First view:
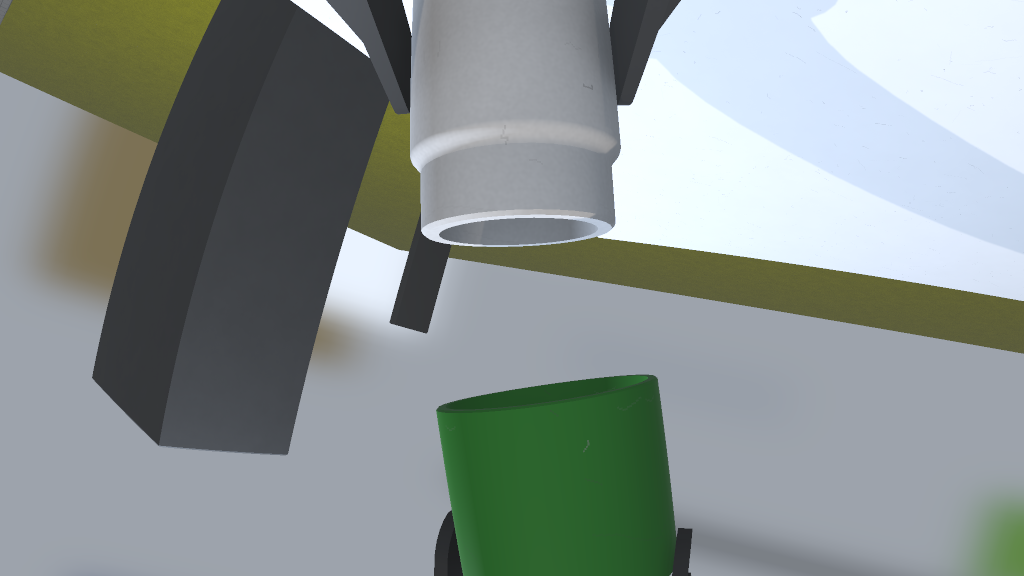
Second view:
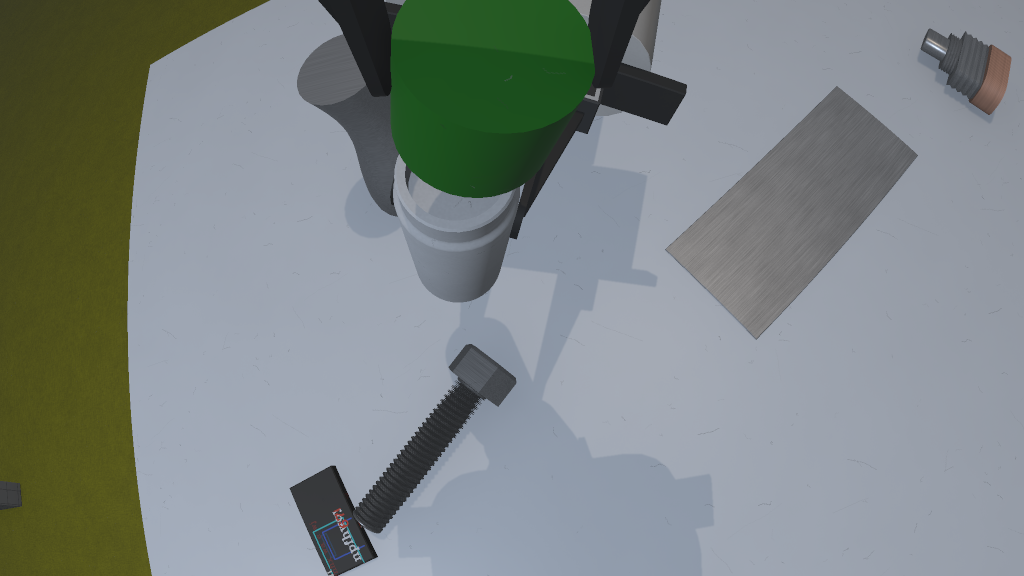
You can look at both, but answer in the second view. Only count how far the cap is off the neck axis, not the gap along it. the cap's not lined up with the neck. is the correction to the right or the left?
to the left

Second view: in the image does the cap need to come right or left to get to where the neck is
left

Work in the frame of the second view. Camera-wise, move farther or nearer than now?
Nearer

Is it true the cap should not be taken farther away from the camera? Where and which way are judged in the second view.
Yes

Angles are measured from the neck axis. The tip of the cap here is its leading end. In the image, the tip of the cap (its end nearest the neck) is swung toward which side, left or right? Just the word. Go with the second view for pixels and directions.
left

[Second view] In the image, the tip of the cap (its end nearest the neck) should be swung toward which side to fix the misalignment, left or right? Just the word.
right
